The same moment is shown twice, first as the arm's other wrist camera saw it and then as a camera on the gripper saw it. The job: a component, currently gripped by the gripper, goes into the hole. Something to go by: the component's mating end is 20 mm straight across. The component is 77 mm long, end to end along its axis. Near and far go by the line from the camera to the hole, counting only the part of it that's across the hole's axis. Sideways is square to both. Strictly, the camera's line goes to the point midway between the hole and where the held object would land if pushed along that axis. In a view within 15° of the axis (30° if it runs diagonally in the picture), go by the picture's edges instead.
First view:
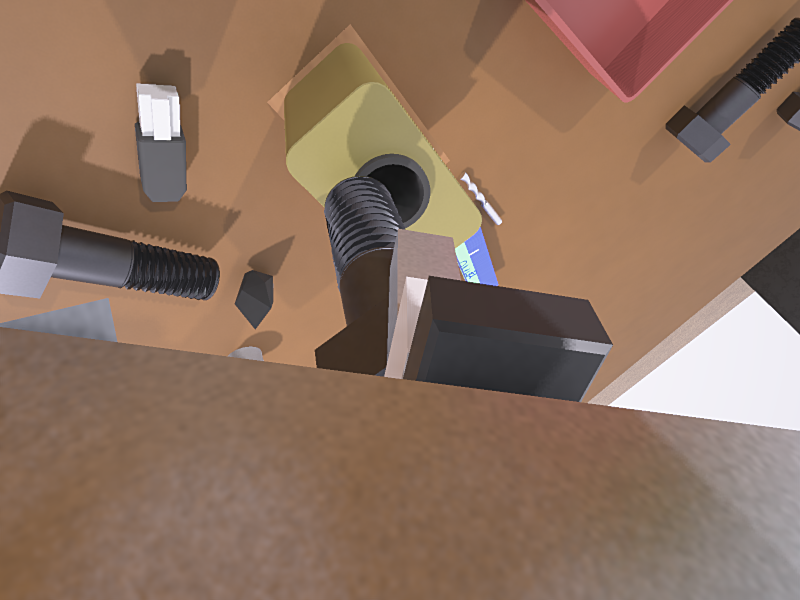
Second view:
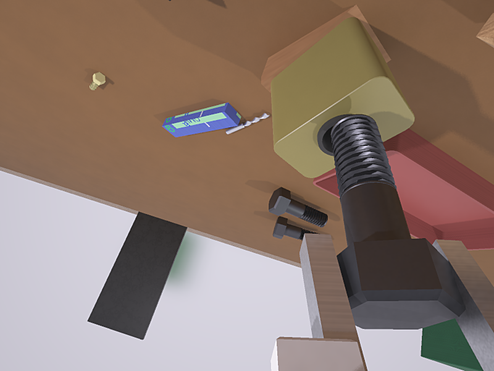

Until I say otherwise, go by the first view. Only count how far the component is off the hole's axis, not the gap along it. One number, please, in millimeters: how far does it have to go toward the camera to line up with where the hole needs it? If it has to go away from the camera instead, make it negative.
-4.6 mm
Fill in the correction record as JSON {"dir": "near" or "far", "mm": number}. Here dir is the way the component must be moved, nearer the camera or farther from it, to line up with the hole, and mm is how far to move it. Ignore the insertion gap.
{"dir": "far", "mm": 4.6}
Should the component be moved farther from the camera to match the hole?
Yes
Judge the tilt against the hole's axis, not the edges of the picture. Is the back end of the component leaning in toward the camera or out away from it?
away
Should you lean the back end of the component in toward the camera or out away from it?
toward
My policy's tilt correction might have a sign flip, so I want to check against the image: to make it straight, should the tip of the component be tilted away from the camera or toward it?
The tip should be tilted away from the camera.
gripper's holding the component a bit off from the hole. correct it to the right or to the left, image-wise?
to the right
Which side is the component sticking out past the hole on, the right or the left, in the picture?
left
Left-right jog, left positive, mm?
-10.1 mm
